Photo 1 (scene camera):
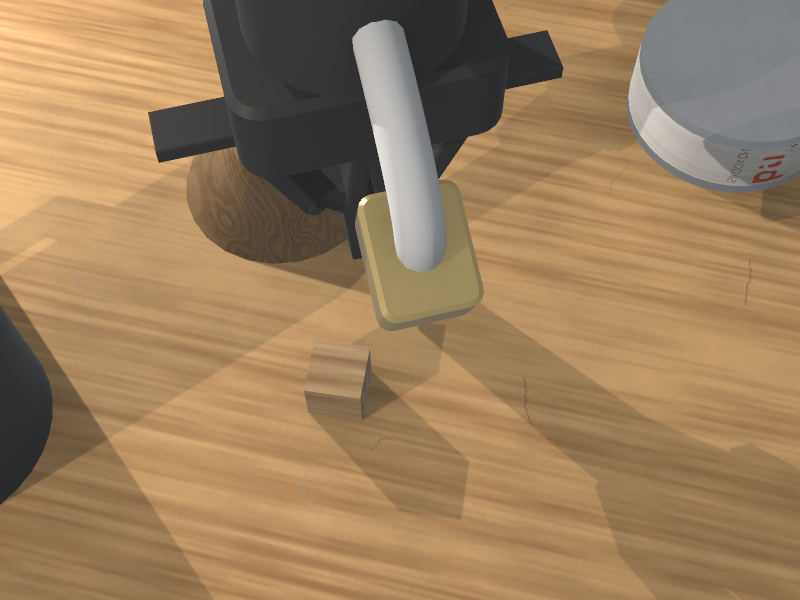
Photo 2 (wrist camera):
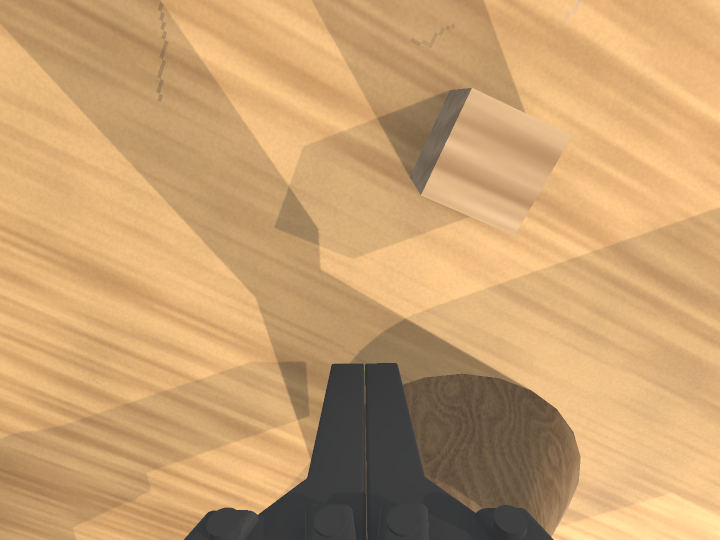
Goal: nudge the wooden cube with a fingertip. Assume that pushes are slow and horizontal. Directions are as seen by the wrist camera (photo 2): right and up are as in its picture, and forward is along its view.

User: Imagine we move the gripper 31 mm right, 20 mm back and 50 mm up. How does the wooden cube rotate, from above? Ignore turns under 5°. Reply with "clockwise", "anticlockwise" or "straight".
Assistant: anticlockwise

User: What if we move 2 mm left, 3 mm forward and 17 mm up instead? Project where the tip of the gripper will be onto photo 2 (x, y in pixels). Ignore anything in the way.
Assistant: (357, 324)

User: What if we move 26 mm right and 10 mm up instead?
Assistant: (471, 353)

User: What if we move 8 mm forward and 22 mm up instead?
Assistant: (364, 305)

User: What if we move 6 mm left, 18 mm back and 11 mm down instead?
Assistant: (338, 474)
